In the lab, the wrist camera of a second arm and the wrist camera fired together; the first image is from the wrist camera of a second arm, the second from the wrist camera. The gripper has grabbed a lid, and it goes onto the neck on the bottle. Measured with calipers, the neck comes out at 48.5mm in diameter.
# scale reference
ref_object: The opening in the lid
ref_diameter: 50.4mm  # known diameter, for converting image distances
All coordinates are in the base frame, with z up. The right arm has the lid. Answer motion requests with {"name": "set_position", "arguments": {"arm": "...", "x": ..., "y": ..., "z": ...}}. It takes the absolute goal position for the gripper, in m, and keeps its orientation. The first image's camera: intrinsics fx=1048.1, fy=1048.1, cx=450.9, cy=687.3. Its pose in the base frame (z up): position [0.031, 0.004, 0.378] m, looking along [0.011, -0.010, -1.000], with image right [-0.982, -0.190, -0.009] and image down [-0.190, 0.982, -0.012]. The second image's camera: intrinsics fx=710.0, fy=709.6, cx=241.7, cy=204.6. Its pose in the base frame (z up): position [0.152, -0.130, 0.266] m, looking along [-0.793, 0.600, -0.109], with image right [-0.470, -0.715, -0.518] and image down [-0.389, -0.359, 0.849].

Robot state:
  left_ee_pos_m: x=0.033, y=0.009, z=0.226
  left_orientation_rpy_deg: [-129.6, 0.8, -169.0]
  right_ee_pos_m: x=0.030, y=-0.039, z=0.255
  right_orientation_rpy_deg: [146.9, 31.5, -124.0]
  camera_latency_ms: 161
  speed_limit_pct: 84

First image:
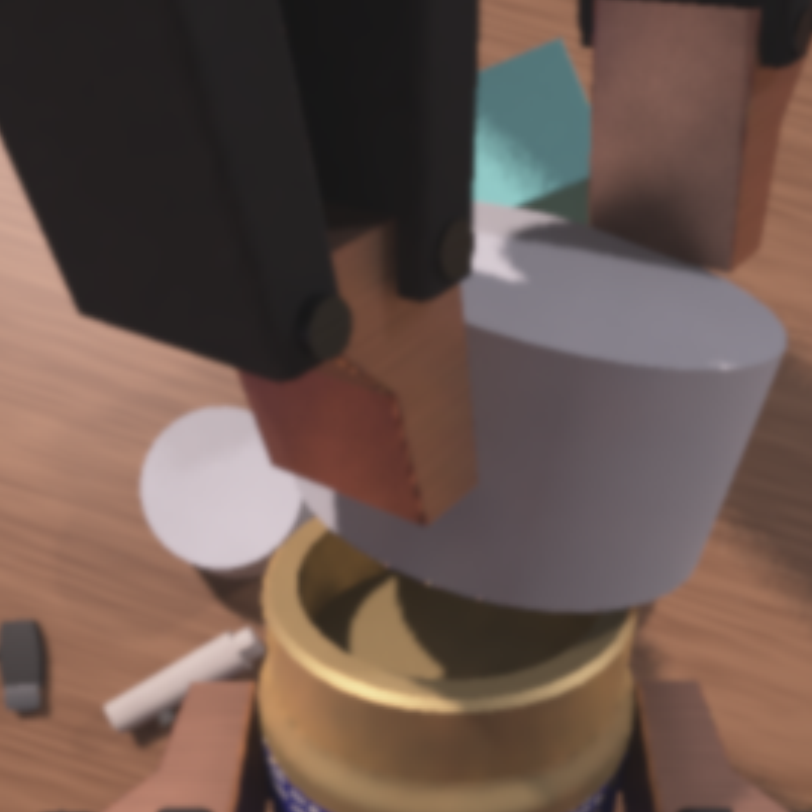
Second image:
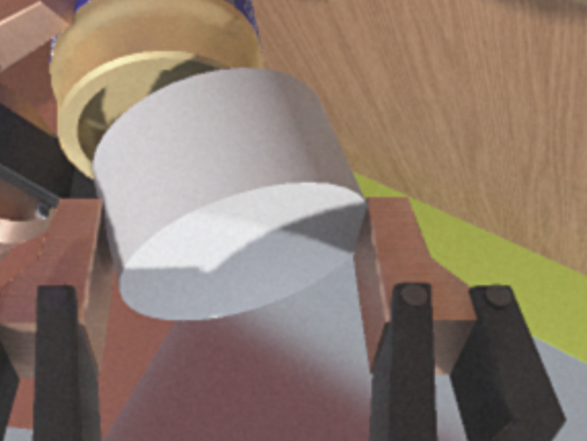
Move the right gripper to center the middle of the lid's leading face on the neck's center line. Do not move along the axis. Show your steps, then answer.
Now at x=0.030, y=-0.039, z=0.255
Move by x=0.005, y=0.007, z=0.007
x: 0.030 + 0.005 = 0.035
y: -0.039 + 0.007 = -0.032
z: 0.255 + 0.007 = 0.262
Answer: {"name": "set_position", "arguments": {"arm": "right", "x": 0.035, "y": -0.032, "z": 0.262}}
